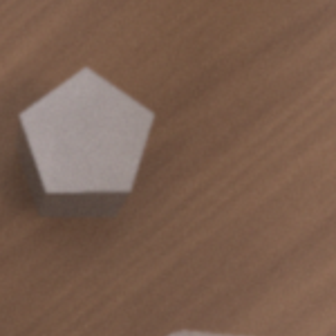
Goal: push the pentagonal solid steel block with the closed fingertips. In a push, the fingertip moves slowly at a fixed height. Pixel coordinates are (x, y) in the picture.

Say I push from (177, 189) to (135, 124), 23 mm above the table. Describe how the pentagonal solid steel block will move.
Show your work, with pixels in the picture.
In the picture, it goes mostly up.
The center of mass is at (81, 151).
The push's line passes right of the center of mass.
Pushing up, right of the center of mass, turns it counterclockwise.
Answer: It slides, and turns counterclockwise by about 25° (seen from above).
